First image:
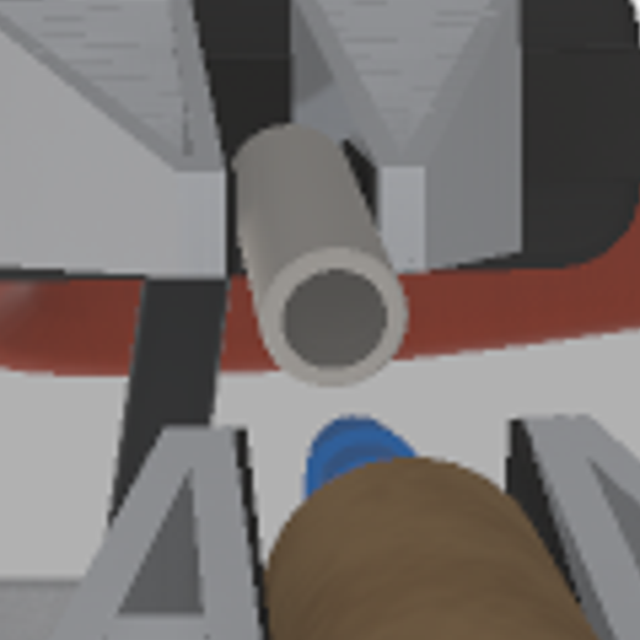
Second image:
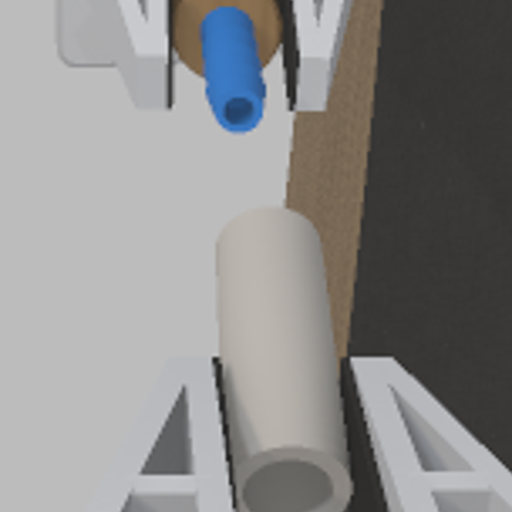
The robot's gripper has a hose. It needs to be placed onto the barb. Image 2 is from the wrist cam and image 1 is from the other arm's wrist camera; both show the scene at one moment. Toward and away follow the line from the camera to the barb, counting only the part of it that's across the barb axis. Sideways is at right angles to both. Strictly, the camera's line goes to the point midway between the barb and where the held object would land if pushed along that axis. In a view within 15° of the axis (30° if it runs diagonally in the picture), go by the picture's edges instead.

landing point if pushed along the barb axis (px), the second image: x=250, y=133
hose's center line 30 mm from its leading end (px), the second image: x=284, y=451
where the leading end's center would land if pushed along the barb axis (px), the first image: x=377, y=415
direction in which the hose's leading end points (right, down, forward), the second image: [0.03, -0.54, 0.84]
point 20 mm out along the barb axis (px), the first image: x=325, y=384
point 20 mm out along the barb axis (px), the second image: x=250, y=187
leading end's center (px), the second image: x=268, y=248

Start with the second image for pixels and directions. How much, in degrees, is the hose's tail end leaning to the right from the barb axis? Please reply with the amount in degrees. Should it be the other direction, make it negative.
-2

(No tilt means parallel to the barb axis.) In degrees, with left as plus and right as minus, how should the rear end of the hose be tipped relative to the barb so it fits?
-2°

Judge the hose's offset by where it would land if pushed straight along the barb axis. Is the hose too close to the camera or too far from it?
Too far

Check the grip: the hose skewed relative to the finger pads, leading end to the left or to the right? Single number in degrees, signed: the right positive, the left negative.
+1
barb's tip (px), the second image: x=239, y=111

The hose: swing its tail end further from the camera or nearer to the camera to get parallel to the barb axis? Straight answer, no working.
nearer
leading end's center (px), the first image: x=334, y=319
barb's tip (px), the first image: x=354, y=460

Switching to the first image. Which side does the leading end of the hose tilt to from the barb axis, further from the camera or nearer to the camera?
further

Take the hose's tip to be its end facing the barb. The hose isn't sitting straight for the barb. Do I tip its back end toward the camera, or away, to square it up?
Away
